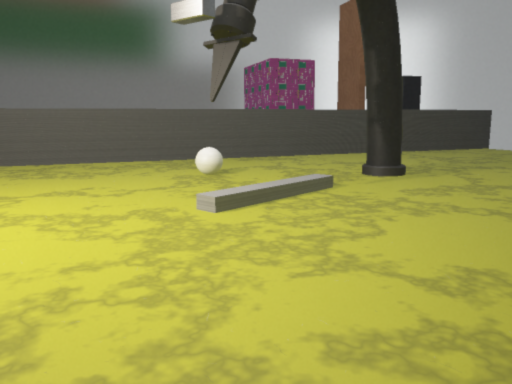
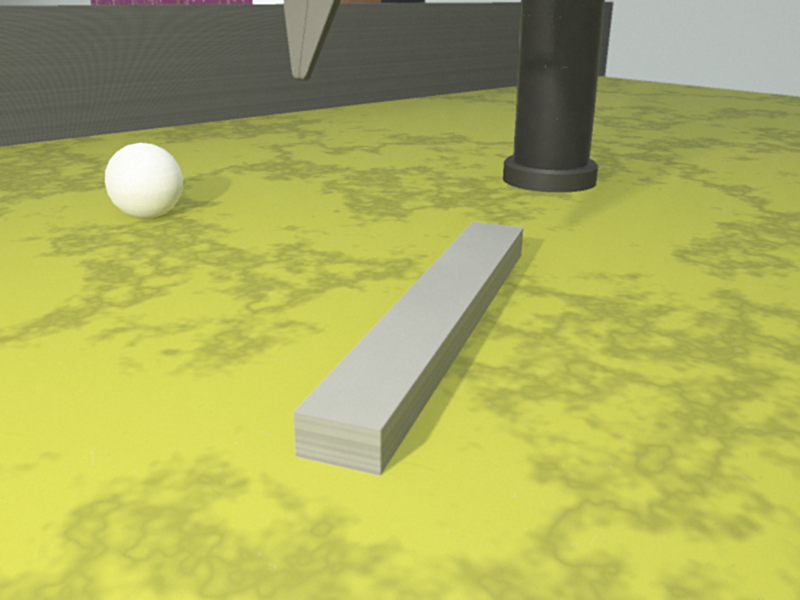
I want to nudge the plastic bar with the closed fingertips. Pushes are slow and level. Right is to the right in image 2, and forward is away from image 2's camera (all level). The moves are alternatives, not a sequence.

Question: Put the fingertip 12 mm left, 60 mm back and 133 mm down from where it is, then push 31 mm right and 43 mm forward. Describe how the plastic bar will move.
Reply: It slides along with almost no turn.

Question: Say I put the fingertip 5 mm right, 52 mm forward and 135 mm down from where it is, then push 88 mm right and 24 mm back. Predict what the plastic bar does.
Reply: It slides, and turns counterclockwise by about 30° (seen from above).

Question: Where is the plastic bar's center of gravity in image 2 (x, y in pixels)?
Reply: (440, 311)

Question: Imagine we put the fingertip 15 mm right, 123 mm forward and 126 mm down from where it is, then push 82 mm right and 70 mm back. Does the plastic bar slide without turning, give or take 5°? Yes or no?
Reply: No

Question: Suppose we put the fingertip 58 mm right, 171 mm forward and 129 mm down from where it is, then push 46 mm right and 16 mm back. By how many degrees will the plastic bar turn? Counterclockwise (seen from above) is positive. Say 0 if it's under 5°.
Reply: -13

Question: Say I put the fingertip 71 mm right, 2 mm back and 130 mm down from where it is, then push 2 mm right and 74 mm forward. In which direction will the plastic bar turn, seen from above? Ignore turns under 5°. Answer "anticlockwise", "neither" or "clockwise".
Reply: neither

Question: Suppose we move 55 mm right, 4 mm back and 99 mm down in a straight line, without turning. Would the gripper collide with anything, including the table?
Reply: No.

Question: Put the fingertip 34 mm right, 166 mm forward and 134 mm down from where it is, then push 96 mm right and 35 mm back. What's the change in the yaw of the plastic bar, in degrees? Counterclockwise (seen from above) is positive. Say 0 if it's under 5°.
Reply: -25

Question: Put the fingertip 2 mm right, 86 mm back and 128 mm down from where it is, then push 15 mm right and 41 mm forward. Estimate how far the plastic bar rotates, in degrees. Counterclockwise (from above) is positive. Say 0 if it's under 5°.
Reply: 0

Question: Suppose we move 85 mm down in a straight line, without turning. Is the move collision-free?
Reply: Yes
